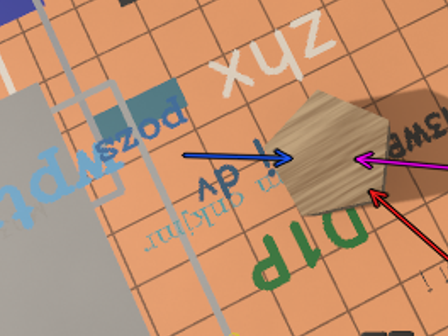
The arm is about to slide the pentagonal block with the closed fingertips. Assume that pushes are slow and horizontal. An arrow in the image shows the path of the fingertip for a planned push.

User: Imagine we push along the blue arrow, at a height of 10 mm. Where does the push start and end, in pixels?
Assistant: From (184, 155) to (289, 158)

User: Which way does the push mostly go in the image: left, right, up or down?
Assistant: right

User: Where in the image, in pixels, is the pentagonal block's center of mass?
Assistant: (335, 158)

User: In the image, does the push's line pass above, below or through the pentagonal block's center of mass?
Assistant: Through it

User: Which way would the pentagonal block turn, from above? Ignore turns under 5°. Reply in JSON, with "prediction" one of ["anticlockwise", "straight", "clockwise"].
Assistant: {"prediction": "straight"}
